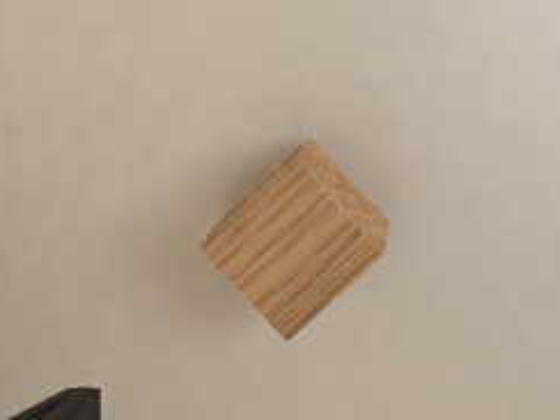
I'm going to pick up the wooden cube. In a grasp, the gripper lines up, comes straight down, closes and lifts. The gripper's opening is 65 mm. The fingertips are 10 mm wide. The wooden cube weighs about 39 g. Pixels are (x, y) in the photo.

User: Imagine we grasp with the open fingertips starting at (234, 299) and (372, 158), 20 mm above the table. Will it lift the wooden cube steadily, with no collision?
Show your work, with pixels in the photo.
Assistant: Way in: clear.
The fingers overlap it by 21 mm from their tips.
Width at the pads: 40 mm
Once gripped, the pads press on it head-on.
Weight: about 39 g
Center of mass: (299, 233), 0 mm horizontally from the middle of where it's gripped
The pads can hold that.
Answer: Yes.
